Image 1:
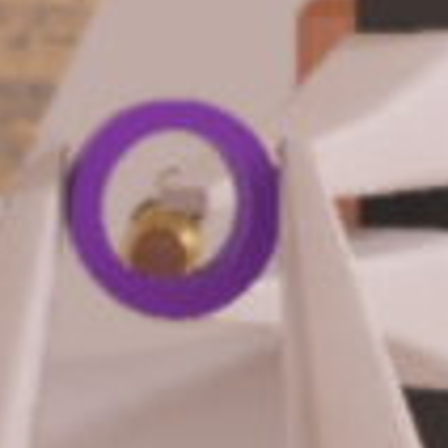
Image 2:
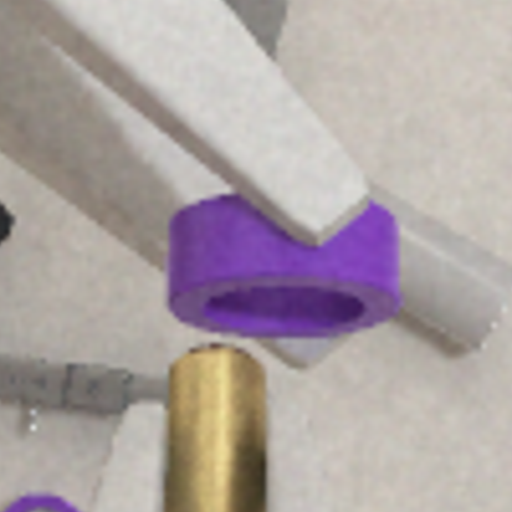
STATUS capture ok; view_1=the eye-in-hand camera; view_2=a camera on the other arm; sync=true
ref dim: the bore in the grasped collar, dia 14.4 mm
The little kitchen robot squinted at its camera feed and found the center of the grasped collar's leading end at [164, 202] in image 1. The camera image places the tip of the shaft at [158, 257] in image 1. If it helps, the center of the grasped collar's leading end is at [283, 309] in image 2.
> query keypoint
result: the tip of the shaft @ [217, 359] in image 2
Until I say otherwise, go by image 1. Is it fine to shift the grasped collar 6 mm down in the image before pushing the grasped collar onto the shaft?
Not yet. Tilt the grasped collar's tail end 12 deg left, pivoting on its leading end. Then make that move, and guide it straight on.
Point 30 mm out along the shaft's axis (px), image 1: [146, 295]
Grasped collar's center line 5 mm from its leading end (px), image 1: [173, 206]
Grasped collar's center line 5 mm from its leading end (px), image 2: [283, 254]
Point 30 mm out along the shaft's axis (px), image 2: [221, 75]
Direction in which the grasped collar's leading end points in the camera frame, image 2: [0.00, 0.91, -0.41]
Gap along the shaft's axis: 4 mm
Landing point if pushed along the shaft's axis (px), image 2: [284, 356]
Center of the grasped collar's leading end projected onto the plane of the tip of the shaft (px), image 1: [166, 200]
